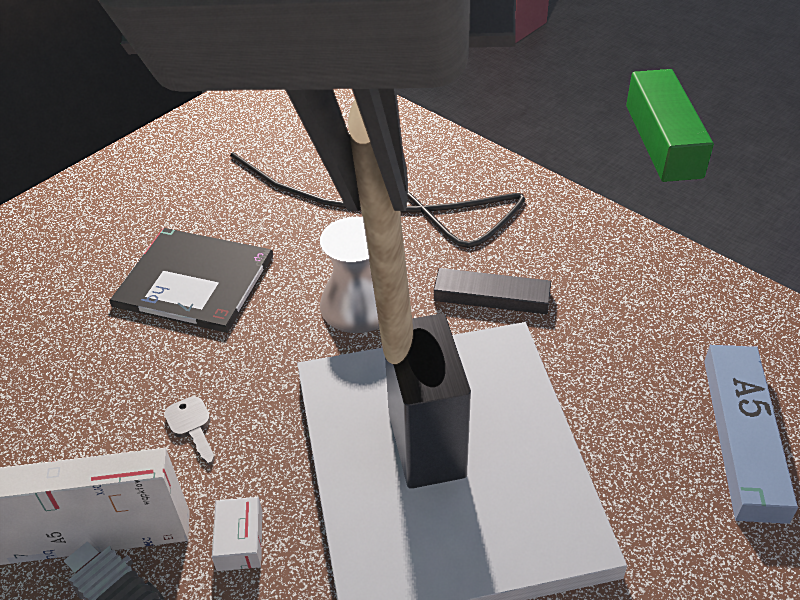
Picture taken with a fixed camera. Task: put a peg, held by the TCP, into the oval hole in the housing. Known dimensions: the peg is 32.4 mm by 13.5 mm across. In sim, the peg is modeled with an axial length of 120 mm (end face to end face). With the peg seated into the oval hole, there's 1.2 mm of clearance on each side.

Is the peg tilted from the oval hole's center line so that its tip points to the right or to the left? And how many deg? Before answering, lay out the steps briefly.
Tip at (397, 334)
50 mm back along its center line: (387, 256)
If it were straight, that would be at (393, 252)
The difference has a component of 6.7 px to the left
At about 2.49 px/mm, that's 6.7 / 2.49 = 2.7 mm
Its top leans asin(2.7 / 50) = 3° that way, so its tip points to the right
So: 3° right

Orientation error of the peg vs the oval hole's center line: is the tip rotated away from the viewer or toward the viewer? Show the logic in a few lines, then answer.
Tip at (397, 334)
50 mm back along its center line: (387, 256)
If it were straight, that would be at (393, 252)
The difference has a component of 3.3 px toward the viewer
At about 1.71 px/mm, that's 3.3 / 1.71 = 1.9 mm
Its top leans asin(1.9 / 50) = 2° that way, so its tip points away from the viewer
So: Away

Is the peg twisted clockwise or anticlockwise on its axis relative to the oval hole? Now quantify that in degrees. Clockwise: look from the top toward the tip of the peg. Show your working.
Across its tip, its midline runs from (382, 334) to (412, 335)
Matched to the oval hole, that would run from (382, 338) to (412, 331)
So it's rolled about 17° clockwise
So: 17° clockwise

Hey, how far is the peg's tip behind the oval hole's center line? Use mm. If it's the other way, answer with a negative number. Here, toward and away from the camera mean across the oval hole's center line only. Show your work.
Tip at (397, 334), oval hole at (425, 356)
Gap along the axis ≈ 4.5 mm
Pushed straight in, it lands at (397, 341)
Its miss has a component of 16.0 px away from the viewer
Scale that way ≈ 1.72 px/mm
Offset = 16.0 / 1.72 = 9.3 mm
So: +9.3

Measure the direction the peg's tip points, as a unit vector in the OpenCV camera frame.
[0.08, 0.66, 0.75]

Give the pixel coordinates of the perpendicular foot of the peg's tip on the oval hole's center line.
(425, 350)
